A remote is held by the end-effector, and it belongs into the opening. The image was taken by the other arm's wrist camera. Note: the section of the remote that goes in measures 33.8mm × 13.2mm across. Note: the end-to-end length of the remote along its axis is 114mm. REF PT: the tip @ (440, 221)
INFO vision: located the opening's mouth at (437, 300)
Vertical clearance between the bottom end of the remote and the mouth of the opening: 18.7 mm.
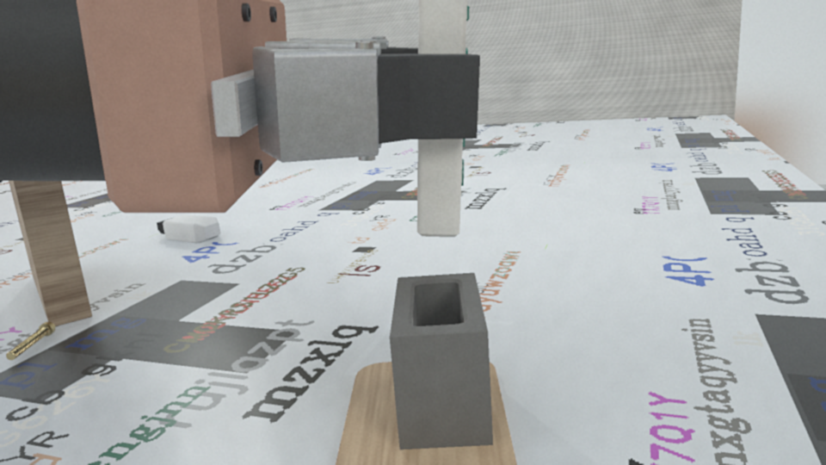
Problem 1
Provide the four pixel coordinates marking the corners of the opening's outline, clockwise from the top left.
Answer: (414, 281), (458, 279), (464, 322), (411, 325)
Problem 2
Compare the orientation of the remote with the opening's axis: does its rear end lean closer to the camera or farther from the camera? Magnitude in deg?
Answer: closer, 3°
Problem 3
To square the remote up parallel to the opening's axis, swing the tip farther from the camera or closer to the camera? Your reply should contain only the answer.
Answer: closer
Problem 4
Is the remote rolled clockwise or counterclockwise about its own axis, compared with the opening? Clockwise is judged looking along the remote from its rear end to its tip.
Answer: clockwise
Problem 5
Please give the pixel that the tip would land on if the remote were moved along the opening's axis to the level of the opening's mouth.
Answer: (443, 274)
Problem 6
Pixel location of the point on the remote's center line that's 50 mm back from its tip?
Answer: (443, 65)
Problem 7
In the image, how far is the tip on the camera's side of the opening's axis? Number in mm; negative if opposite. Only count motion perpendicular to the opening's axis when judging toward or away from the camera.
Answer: -22.8
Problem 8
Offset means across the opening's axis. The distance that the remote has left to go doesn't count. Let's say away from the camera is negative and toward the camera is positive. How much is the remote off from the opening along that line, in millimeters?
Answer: -22.8 mm
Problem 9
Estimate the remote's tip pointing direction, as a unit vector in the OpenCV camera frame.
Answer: [-0.01, 0.95, 0.32]
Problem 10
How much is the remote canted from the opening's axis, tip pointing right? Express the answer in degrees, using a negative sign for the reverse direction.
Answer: -5
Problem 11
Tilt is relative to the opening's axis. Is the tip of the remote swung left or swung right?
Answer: It's swung left.
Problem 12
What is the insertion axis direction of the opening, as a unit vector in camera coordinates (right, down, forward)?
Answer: [0.07, 0.96, 0.26]
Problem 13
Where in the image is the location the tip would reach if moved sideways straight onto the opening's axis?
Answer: (433, 241)
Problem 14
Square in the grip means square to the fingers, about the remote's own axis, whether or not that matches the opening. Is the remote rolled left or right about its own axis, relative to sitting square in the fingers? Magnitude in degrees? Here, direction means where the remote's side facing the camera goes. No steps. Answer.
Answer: left, 5°
